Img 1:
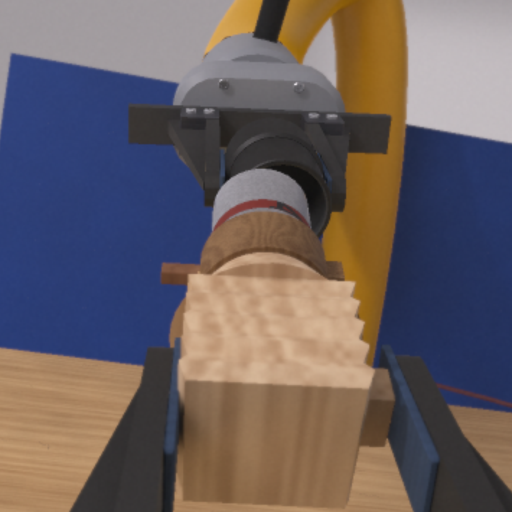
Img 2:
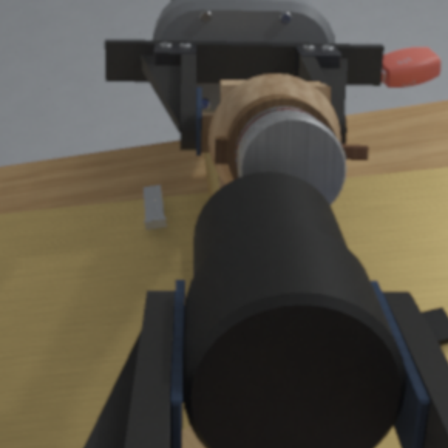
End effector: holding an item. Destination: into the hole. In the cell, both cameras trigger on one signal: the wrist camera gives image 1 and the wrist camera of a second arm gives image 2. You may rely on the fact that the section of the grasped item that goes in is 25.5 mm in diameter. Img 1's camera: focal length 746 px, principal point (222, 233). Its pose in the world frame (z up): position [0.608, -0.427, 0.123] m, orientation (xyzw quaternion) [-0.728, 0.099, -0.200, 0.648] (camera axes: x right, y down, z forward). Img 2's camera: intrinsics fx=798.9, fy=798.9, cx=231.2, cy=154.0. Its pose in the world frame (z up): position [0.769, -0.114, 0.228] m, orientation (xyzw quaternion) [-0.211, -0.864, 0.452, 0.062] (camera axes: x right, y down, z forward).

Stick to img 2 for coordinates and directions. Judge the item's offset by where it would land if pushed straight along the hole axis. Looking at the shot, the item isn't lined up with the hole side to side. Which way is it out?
Right
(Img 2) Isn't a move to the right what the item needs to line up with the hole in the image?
No
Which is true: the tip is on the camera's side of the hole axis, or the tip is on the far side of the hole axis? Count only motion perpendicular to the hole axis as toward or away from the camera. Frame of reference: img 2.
camera's side
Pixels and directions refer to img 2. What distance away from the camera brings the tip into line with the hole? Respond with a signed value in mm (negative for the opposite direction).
5
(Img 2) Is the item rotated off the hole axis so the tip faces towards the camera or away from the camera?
towards
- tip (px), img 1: (260, 208)
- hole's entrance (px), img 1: (281, 208)
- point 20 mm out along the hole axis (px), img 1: (287, 231)
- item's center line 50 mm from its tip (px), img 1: (265, 326)
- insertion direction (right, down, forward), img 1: [-0.01, -0.35, 0.94]
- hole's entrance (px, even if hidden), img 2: (265, 238)
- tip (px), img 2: (293, 171)
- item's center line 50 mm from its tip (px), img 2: (276, 142)
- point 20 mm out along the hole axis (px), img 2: (258, 201)
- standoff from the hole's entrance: 22 mm
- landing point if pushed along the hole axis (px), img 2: (305, 208)
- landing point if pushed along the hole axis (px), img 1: (256, 185)
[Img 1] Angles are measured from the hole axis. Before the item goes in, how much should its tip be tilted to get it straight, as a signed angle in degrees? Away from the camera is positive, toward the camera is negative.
+11°
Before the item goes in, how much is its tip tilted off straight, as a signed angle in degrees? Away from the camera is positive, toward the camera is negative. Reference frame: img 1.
-11°
